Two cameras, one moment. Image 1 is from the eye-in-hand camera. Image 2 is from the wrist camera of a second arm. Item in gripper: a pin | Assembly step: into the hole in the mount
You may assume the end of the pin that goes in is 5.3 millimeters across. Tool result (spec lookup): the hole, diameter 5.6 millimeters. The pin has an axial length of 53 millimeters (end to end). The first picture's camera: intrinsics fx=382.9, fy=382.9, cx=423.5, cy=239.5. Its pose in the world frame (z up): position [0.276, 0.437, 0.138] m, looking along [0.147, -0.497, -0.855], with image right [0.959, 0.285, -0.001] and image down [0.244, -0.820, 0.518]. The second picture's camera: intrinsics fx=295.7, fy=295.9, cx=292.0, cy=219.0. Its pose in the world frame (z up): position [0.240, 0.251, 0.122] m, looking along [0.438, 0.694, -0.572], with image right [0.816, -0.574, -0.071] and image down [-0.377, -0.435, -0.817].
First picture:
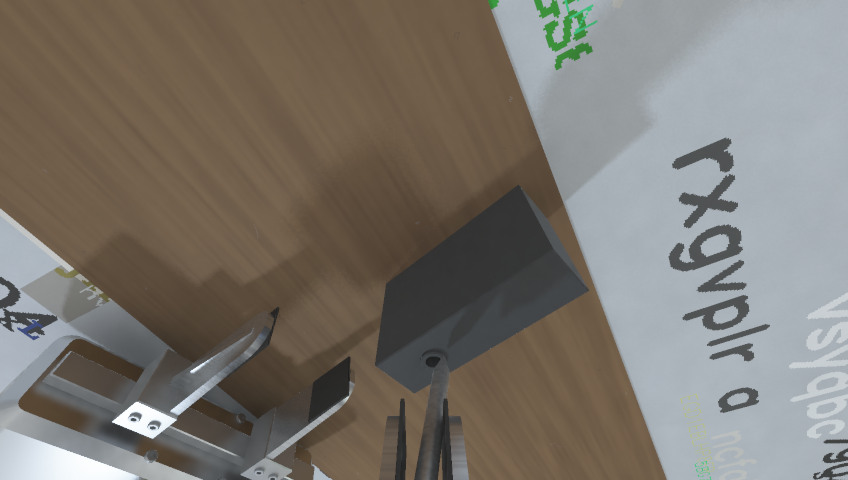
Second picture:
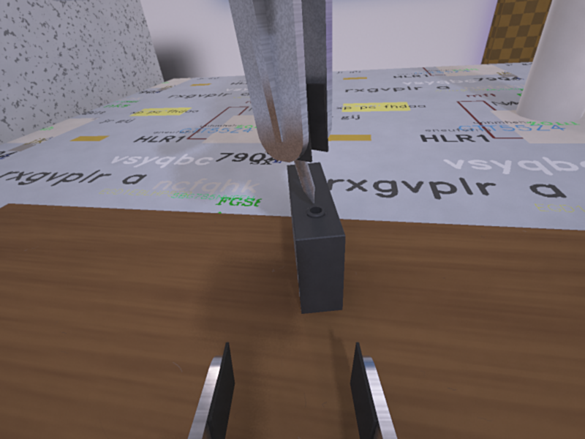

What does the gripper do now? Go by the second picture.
Swing the pin's rear end 13° right, pivoting on its tip. Move the pin 1 mm right and 5 mm closer to the camera. Then slide it straight in.

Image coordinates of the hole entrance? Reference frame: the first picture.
x=433, y=362

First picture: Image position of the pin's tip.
x=443, y=356

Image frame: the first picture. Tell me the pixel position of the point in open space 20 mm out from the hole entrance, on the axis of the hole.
x=435, y=415

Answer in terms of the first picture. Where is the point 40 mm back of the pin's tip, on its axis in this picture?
x=428, y=463

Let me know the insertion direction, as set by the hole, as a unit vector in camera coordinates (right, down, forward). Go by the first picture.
[0.00, -0.52, 0.86]

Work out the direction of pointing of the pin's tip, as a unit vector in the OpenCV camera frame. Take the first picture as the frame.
[0.14, -0.35, 0.93]

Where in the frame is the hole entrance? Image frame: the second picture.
x=315, y=210

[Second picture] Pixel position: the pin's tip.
x=313, y=203

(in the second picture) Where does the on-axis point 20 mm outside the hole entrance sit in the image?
x=314, y=169

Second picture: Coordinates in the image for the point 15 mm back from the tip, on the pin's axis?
x=304, y=174

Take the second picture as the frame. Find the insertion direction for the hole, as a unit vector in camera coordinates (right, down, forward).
[0.07, 0.82, 0.57]

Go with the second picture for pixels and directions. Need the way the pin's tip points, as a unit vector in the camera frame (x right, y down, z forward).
[0.29, 0.78, 0.55]

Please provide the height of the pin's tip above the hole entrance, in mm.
1 mm

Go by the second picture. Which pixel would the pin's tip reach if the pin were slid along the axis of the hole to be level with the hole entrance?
x=313, y=204

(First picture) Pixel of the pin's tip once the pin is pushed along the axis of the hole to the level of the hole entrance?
x=443, y=354
